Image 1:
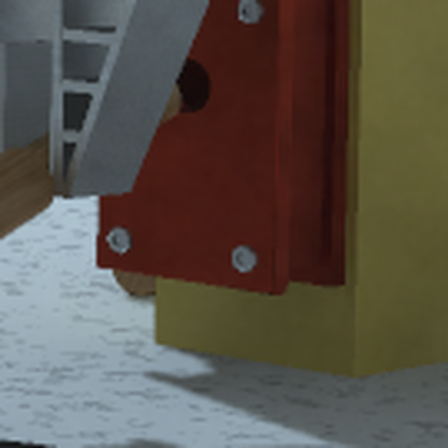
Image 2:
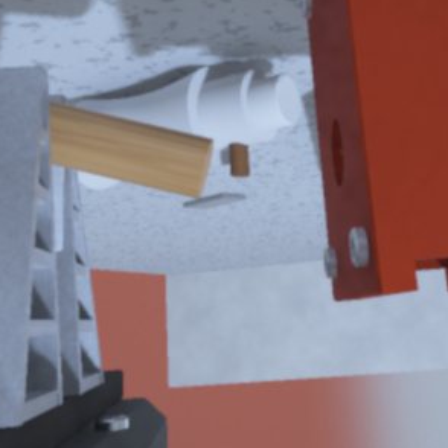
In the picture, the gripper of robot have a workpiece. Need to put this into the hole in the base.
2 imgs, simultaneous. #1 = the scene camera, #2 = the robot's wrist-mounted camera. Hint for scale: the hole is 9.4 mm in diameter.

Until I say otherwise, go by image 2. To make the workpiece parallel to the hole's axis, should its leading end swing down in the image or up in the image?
up
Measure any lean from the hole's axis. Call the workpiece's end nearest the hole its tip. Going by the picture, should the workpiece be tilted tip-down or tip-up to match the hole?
tip-up
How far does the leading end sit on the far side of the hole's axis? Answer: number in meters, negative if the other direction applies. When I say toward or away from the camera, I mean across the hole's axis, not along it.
0.006
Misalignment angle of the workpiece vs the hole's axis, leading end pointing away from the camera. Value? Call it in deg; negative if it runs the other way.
-5
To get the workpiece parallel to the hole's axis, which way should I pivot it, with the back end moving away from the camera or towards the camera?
towards
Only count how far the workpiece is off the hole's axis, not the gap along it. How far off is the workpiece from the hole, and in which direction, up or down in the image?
1 mm down
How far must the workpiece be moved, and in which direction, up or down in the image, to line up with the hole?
1 mm up
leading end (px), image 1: (158, 94)
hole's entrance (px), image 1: (187, 85)
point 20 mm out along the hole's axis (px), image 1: (121, 90)
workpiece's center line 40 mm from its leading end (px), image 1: (27, 178)
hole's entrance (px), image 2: (337, 152)
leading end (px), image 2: (206, 168)
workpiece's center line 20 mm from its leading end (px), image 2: (70, 137)
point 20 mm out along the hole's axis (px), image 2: (191, 161)
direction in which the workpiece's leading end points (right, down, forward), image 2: [0.97, 0.23, -0.01]
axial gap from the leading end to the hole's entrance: 0.018 m
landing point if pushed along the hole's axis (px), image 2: (331, 161)
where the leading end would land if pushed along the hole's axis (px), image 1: (217, 89)
